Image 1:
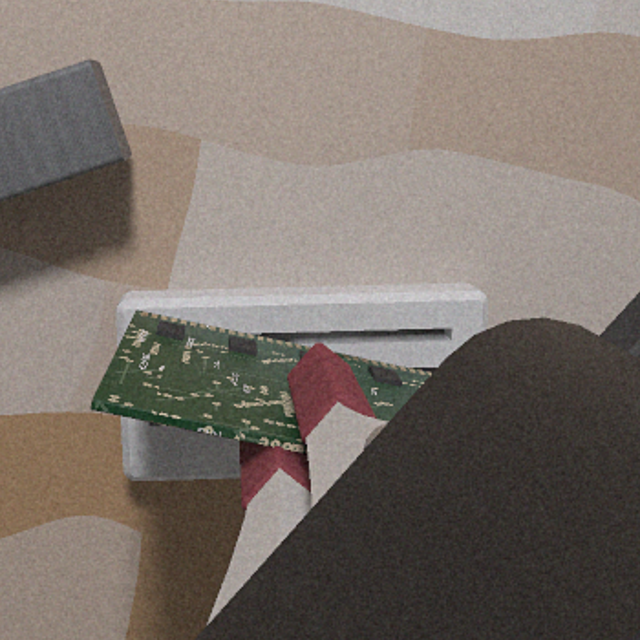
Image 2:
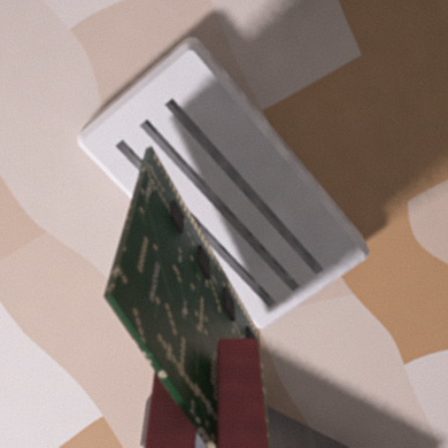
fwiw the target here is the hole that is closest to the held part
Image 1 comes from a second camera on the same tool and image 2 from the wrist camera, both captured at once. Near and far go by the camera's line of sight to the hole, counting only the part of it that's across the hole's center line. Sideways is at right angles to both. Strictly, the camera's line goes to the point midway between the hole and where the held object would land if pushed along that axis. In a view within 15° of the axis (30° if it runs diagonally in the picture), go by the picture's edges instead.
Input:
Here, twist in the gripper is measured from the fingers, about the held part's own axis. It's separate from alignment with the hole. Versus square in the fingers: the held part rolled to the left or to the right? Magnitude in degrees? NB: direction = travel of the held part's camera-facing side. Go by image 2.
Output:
left, 27 degrees

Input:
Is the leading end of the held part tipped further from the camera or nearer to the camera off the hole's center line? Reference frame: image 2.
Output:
nearer

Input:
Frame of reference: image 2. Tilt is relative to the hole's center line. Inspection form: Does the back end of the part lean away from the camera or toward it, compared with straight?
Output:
The back end leans 2° away from the camera.

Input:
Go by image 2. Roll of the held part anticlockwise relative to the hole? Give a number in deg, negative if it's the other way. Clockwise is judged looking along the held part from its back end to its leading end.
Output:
-13

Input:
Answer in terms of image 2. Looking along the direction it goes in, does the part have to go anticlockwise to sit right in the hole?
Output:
Yes

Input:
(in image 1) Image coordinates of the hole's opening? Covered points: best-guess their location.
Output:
(299, 338)

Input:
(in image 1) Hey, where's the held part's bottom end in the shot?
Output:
(288, 345)

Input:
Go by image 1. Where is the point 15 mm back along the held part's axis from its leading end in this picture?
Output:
(293, 364)

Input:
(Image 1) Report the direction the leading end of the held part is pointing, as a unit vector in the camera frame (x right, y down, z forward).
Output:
[-0.01, -0.18, 0.98]

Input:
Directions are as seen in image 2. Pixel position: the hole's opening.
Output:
(200, 228)

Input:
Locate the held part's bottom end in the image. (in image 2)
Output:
(206, 246)

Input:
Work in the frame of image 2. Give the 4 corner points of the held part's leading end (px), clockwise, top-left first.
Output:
(148, 151), (153, 148), (257, 328), (252, 330)

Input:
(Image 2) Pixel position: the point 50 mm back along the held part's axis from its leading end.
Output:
(203, 380)

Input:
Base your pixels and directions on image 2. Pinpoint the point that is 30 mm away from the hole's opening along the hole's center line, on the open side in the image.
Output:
(198, 287)

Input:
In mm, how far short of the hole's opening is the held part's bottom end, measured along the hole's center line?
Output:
5.8 mm

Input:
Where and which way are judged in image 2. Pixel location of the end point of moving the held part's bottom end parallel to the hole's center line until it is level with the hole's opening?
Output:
(206, 236)

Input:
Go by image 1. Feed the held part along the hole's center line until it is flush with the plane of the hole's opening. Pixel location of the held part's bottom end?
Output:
(285, 338)

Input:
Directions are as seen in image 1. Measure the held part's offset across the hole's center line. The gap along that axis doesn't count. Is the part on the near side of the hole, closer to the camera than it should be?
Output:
Yes

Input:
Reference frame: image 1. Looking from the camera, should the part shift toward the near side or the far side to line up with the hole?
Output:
Far side

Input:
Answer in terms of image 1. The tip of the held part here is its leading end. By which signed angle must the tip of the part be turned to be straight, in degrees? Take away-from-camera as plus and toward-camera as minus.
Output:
-2°

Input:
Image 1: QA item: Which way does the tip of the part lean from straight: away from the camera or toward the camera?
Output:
The tip leans 2° away from the camera.

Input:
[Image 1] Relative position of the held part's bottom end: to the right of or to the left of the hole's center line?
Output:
left

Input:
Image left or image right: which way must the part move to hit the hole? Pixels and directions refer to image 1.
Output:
Image right
